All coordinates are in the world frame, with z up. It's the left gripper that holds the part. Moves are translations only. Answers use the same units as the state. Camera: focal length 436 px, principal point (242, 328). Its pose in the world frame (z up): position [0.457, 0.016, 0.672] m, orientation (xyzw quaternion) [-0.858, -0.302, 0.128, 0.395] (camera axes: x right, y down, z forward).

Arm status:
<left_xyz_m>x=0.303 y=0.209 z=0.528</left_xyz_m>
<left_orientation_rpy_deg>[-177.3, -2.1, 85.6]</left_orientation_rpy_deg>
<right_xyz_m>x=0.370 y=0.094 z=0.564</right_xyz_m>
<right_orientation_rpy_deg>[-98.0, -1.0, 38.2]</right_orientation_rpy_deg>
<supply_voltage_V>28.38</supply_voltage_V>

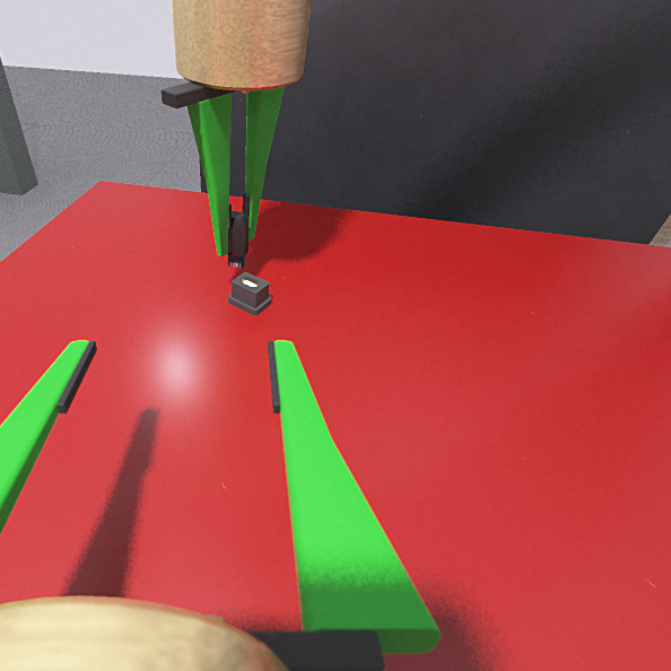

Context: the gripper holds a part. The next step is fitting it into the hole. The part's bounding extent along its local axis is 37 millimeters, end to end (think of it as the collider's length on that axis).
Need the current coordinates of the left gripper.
x=0.303 y=0.209 z=0.528
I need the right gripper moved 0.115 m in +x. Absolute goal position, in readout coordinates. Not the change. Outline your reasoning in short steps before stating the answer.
Now at x=0.370 y=0.094 z=0.564
Move by x=0.115 y=0.000 z=0.000
x: 0.370 + 0.115 = 0.485
y: 0.094 + 0.000 = 0.094
z: 0.564 + 0.000 = 0.564
So: x=0.485 y=0.094 z=0.564
